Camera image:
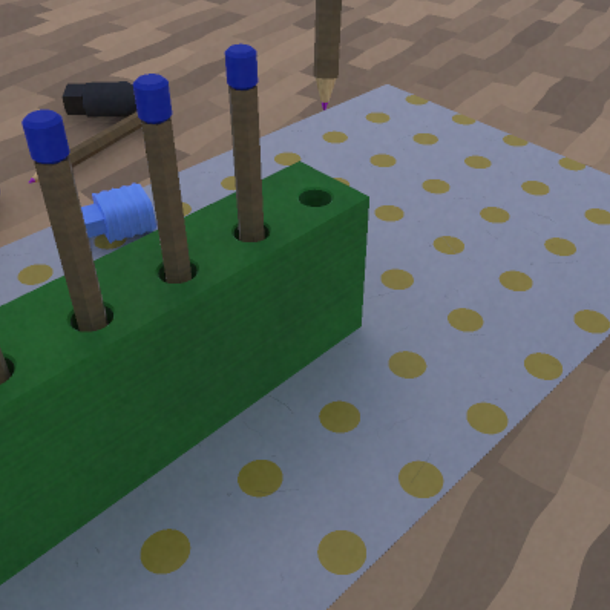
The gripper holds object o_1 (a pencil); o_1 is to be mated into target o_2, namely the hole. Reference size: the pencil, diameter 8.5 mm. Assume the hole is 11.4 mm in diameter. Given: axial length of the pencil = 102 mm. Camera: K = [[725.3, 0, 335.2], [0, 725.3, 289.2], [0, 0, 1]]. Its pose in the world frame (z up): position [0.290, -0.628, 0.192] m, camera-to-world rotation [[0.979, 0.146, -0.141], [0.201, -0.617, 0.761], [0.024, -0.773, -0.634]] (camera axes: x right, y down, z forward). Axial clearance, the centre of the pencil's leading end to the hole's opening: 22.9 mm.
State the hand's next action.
Tilt the pencil's top 14° nearer to the camera, pivoting on its lower end. Shift the pencil 2.8 mm to the left and 18.8 mm nearer to the camera. Then slide it straight in.
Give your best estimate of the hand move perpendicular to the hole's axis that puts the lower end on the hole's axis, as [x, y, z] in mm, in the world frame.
[1.3, -19.0, 0.0]
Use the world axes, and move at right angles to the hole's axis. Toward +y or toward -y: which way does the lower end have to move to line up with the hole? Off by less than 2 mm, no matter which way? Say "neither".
-y
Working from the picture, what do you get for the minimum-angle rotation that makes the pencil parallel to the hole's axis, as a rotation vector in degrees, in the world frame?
[14, 1, 0]
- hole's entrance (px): (315, 196)
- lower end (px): (324, 109)
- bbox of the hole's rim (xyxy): [298, 187, 331, 205]
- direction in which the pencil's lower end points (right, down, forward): [-0.05, 0.90, 0.43]
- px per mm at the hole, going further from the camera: 1.6
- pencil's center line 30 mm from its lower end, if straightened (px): (325, 21)
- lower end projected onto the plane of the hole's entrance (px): (323, 168)
